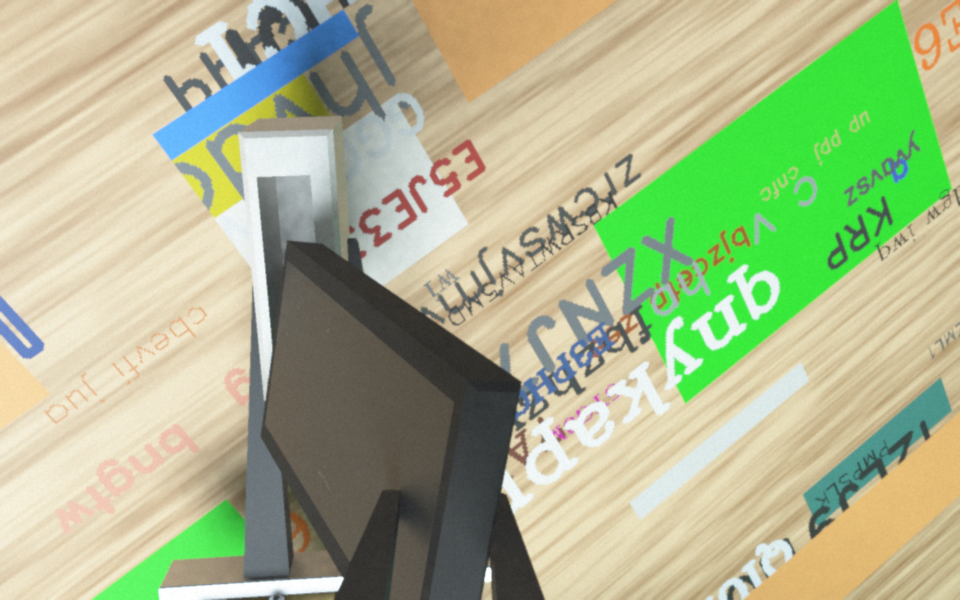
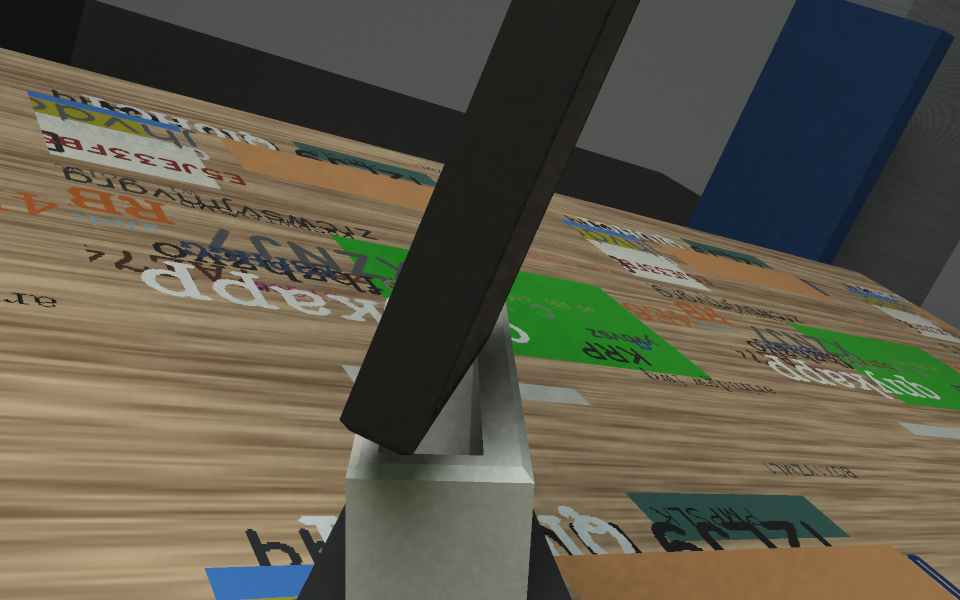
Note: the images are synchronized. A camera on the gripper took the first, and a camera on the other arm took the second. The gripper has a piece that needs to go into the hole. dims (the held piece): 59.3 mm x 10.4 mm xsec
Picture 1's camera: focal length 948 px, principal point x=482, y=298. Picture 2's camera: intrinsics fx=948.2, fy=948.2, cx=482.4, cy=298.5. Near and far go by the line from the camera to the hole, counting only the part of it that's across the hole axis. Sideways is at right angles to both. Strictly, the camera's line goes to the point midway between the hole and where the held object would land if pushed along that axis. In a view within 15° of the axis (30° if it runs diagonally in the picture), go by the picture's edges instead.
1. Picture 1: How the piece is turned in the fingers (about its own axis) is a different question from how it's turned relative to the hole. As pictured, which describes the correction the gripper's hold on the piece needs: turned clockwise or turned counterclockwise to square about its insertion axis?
It needs to be turned counterclockwise.

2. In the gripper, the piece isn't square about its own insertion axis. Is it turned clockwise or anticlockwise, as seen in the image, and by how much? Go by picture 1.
clockwise, 8°

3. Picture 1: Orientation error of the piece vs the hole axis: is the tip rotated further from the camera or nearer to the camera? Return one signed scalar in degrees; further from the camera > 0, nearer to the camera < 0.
+9

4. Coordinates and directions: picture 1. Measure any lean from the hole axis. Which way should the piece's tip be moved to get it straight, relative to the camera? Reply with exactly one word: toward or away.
toward

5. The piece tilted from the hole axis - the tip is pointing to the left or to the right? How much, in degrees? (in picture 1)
Left, 18°

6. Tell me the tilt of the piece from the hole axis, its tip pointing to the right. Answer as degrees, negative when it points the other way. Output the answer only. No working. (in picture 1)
-18

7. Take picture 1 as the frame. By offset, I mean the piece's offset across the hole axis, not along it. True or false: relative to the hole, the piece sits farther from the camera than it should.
True

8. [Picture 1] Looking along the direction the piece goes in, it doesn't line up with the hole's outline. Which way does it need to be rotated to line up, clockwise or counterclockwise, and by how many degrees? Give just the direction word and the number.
counterclockwise 12

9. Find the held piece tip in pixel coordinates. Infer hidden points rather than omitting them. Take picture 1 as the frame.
x=289, y=339

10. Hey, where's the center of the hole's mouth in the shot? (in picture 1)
x=292, y=284

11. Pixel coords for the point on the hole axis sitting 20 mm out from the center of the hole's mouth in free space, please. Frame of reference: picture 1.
x=284, y=304

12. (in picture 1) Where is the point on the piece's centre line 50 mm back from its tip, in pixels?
x=338, y=395

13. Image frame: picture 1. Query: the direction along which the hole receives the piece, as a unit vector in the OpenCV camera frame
[-0.08, -0.28, 0.96]

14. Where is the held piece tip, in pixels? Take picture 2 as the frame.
x=424, y=379

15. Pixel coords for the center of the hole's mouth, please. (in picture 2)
x=435, y=369

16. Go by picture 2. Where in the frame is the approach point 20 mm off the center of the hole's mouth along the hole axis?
x=438, y=259

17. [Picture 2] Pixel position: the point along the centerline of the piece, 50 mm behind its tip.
x=553, y=81

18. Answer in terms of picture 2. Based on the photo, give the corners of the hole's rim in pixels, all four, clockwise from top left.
x=402, y=310, x=475, y=312, x=483, y=455, x=377, y=452

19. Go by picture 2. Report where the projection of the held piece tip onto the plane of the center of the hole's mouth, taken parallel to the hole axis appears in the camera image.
x=423, y=406

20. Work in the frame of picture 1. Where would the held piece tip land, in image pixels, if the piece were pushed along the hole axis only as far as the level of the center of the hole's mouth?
x=291, y=334

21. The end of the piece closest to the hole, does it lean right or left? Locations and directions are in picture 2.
It leans left.

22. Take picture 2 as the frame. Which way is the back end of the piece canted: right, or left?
It's canted right.
